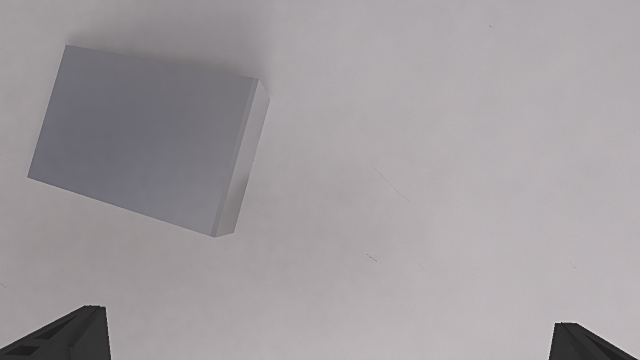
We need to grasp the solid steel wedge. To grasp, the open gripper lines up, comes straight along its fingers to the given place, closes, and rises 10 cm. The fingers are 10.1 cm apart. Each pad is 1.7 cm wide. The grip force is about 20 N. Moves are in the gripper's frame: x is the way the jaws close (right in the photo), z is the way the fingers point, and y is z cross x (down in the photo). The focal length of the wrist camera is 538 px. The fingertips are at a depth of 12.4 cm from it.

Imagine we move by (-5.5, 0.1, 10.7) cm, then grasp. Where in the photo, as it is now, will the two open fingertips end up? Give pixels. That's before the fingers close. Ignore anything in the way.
(83, 189) and (320, 196)

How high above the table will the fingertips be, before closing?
0.3 cm

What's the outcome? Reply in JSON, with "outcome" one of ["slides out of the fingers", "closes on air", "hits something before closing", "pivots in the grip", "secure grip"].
{"outcome": "hits something before closing"}

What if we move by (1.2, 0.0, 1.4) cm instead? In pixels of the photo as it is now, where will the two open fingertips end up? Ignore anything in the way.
(177, 306) and (574, 321)

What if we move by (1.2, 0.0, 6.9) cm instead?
(222, 227) and (509, 236)

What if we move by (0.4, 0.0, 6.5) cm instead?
(197, 230) and (490, 240)
